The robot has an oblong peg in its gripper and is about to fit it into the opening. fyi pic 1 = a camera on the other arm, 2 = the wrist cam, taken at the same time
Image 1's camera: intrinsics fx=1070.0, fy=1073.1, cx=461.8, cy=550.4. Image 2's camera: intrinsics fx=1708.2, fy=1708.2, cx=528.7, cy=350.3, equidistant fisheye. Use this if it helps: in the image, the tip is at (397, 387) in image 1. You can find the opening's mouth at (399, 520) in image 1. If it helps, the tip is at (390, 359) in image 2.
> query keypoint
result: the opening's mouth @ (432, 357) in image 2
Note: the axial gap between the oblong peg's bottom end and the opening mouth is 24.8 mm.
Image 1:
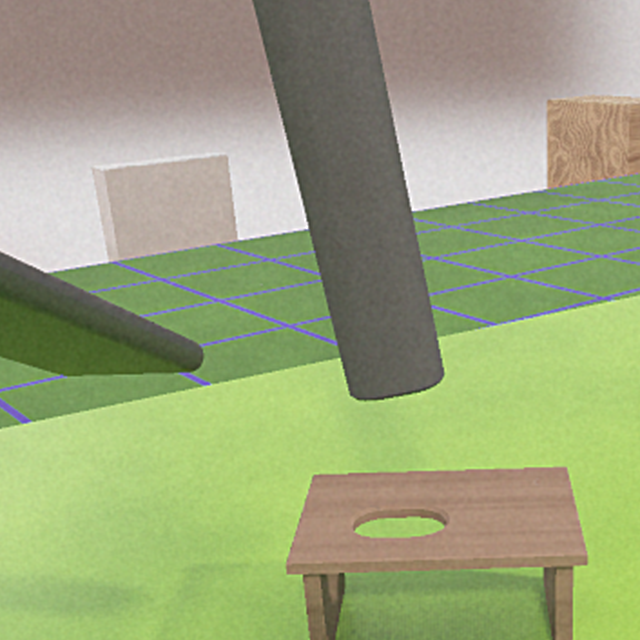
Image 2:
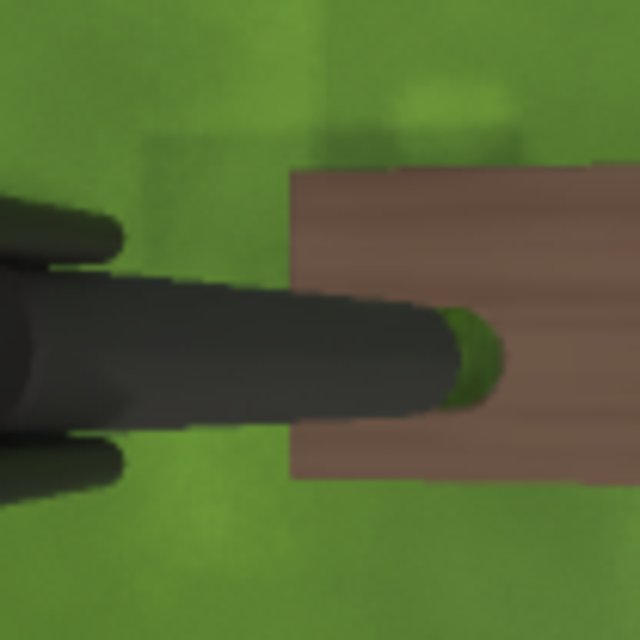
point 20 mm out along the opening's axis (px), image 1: (392, 414)
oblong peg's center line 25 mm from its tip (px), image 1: (364, 237)
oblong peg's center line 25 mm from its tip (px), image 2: (282, 357)
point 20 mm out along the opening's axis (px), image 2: (390, 358)
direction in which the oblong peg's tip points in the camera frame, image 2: [0.32, 0.01, 0.95]
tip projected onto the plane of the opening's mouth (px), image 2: (442, 358)
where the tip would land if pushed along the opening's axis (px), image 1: (406, 520)
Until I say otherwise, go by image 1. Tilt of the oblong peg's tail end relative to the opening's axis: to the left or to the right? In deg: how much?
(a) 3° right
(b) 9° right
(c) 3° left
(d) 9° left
d
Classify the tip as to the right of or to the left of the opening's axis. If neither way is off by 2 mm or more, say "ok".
ok
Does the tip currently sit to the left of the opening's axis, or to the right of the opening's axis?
right
